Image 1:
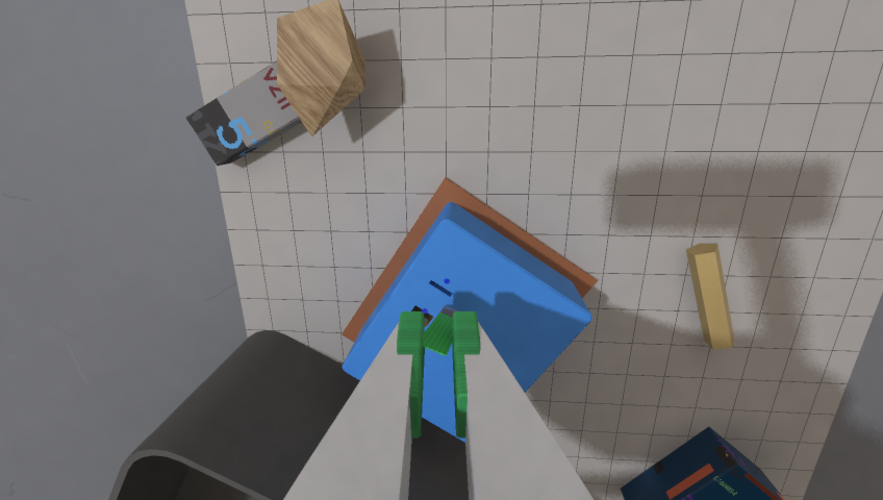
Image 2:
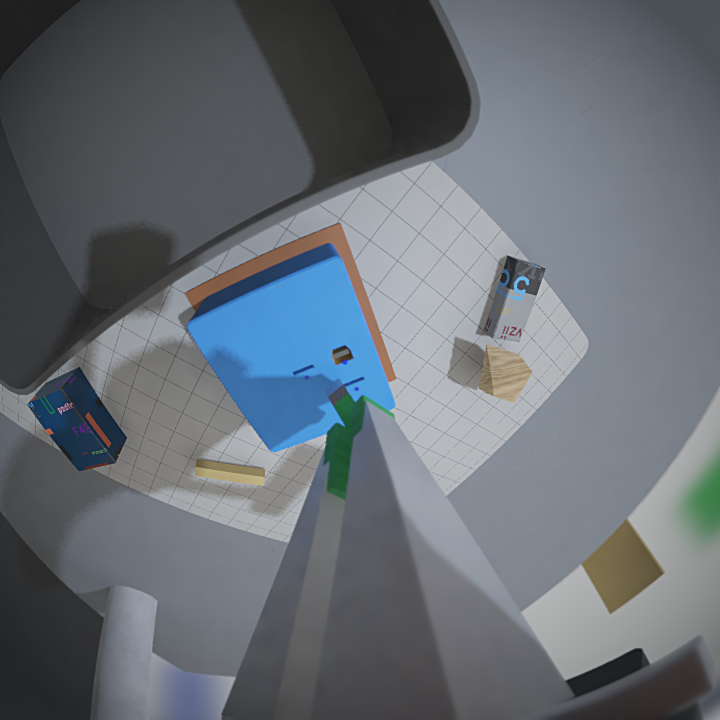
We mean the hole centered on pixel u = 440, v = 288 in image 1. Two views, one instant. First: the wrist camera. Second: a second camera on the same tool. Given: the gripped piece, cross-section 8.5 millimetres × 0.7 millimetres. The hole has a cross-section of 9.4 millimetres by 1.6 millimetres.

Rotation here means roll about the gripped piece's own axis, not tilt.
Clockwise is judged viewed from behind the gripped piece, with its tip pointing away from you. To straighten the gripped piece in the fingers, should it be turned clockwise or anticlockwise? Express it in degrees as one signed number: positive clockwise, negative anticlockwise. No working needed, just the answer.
-20

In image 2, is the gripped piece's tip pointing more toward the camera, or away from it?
Away

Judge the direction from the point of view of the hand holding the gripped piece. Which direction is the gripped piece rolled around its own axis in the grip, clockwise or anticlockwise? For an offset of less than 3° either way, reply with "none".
Clockwise

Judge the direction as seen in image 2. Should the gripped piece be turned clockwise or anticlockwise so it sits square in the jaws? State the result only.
Anticlockwise

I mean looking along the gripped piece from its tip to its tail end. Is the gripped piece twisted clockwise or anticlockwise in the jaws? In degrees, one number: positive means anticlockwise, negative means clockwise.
+20
